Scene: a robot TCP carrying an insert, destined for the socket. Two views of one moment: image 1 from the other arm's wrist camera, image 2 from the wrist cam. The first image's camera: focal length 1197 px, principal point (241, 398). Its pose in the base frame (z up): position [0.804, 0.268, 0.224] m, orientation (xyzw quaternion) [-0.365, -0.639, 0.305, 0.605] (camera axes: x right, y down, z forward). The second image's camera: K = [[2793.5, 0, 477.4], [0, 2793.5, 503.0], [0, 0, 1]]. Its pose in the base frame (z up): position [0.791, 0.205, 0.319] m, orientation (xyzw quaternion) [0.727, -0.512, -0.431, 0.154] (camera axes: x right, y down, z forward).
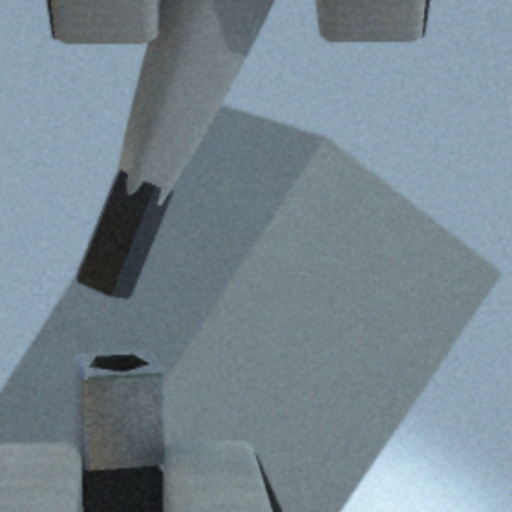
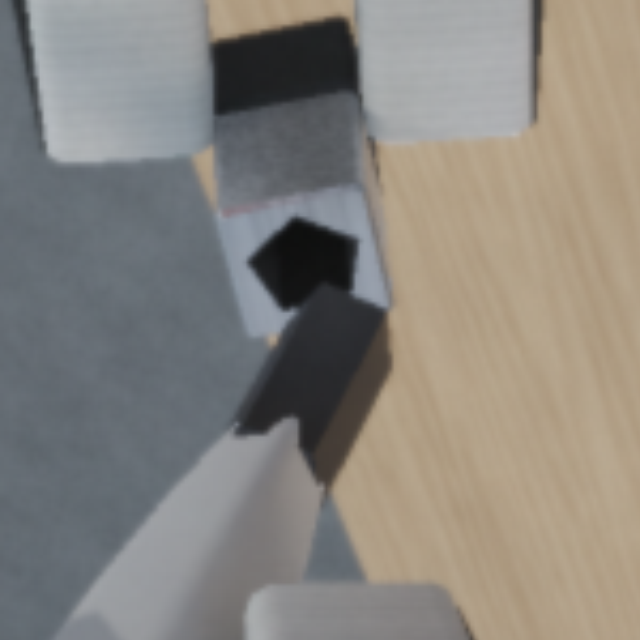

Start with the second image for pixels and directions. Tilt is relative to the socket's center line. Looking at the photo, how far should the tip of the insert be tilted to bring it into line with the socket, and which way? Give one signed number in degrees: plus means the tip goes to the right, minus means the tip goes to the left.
-22°

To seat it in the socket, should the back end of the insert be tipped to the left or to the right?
right

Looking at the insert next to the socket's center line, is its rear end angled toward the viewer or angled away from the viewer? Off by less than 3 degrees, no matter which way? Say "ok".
away
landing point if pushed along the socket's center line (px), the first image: (101, 367)
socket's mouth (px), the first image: (118, 362)
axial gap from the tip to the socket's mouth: 10 mm
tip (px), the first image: (100, 287)
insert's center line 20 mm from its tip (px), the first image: (163, 130)
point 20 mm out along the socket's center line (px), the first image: (117, 201)

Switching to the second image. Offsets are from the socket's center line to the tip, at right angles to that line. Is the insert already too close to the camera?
Yes

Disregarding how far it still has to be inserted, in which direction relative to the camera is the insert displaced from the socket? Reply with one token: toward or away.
toward
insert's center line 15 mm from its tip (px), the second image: (261, 486)

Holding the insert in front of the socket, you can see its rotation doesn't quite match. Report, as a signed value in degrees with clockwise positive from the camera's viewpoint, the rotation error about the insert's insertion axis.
-11 degrees
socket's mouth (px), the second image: (306, 265)
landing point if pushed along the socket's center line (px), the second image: (337, 240)
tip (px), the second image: (345, 329)
